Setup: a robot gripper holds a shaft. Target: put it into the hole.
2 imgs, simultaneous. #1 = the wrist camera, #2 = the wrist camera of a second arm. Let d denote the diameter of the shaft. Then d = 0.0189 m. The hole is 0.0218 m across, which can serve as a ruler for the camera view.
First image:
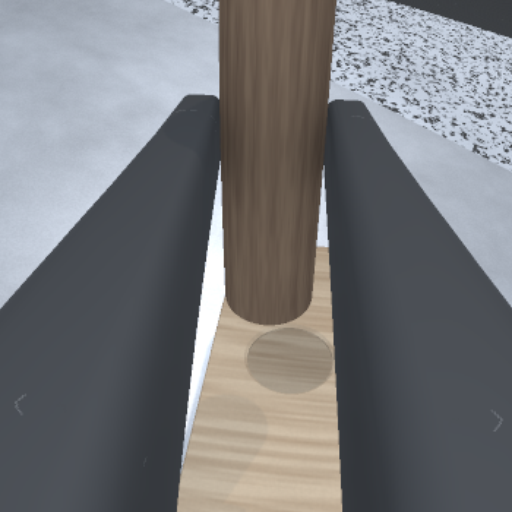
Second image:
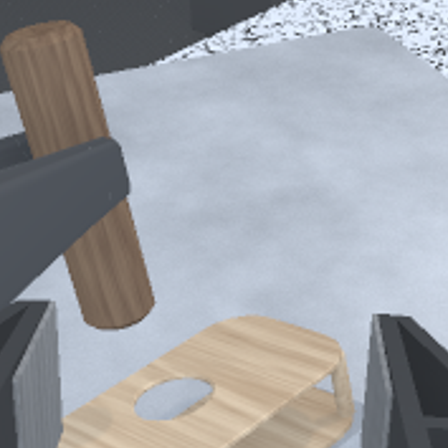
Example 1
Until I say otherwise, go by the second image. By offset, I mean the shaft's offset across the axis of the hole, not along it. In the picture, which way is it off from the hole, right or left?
left

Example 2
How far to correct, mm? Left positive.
-7.2 mm
